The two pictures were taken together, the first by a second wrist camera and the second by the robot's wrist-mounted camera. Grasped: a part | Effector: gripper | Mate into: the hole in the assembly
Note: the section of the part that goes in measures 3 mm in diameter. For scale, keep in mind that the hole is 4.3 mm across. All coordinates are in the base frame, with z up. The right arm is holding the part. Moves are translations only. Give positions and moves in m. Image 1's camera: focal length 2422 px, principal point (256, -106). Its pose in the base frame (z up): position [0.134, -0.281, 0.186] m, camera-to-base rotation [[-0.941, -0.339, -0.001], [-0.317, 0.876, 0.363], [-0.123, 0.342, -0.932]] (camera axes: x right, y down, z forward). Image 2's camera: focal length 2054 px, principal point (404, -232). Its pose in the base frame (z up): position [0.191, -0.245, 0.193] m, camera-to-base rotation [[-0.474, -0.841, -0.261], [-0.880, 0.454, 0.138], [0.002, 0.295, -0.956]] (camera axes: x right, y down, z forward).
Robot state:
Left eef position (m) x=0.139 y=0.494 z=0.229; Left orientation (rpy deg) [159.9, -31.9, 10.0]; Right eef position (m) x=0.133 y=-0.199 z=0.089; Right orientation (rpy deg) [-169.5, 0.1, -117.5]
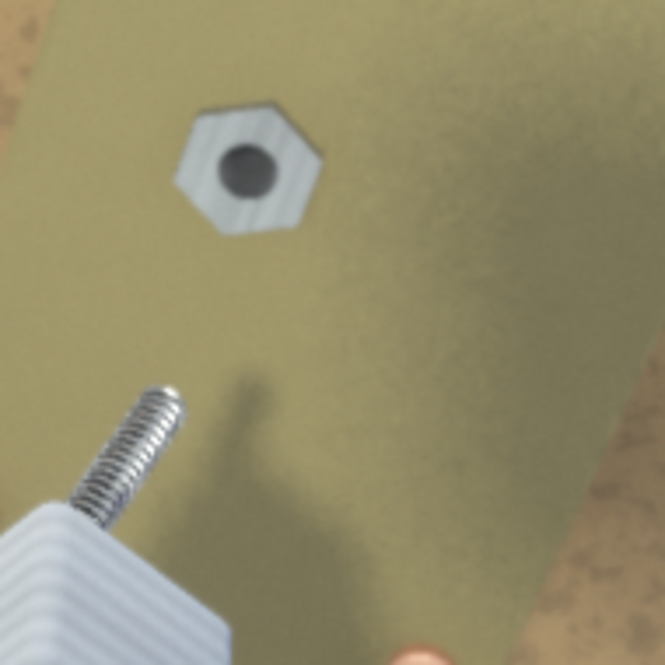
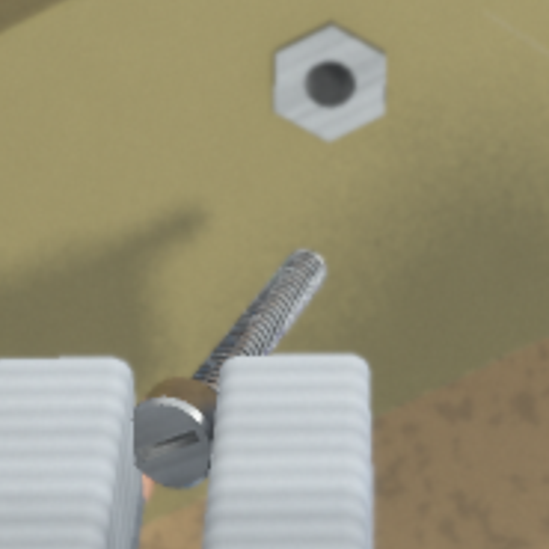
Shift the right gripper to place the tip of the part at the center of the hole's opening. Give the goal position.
x=0.132 y=-0.199 z=0.059

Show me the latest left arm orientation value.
[159.9, -31.9, 10.0]

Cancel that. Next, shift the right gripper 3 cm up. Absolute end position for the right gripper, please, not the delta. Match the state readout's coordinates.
x=0.133 y=-0.199 z=0.119
